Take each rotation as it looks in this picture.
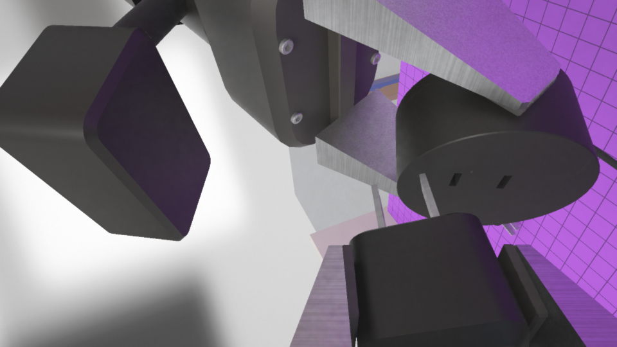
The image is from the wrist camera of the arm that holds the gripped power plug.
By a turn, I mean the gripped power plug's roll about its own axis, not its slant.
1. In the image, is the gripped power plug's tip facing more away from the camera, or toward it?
Away
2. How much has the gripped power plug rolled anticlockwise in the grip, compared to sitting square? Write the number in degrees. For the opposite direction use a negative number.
+17
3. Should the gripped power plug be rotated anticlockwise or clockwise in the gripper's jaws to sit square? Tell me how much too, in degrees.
17 degrees clockwise
